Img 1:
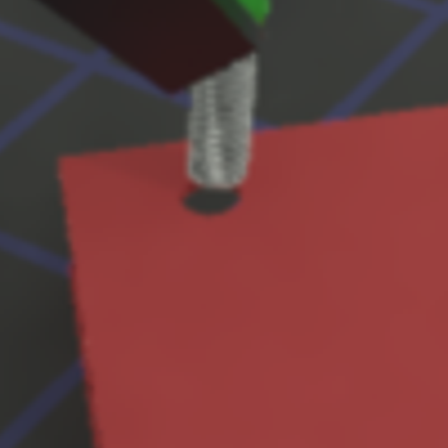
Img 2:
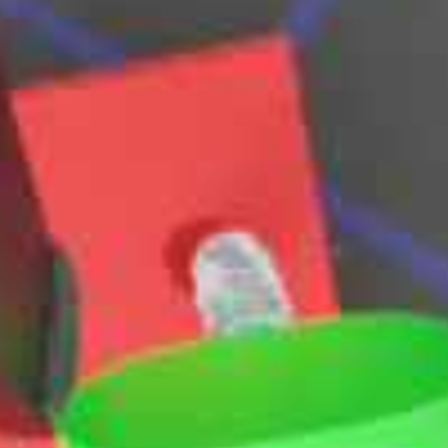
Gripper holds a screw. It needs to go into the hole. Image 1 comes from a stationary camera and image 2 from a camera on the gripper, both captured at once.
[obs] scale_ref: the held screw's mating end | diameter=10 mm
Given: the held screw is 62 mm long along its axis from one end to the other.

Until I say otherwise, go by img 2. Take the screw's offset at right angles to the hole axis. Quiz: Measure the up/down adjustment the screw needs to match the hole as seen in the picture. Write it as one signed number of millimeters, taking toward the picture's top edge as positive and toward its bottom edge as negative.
+0.9 mm
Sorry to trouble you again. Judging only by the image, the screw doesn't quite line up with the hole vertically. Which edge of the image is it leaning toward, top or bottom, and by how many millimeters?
Bottom, 0.9 mm
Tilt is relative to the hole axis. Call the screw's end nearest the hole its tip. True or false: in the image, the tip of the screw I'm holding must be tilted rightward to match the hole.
True
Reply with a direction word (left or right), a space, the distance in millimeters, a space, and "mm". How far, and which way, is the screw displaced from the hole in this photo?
right 3.9 mm
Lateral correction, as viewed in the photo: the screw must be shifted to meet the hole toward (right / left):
Left
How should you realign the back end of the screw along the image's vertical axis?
Tilt it up
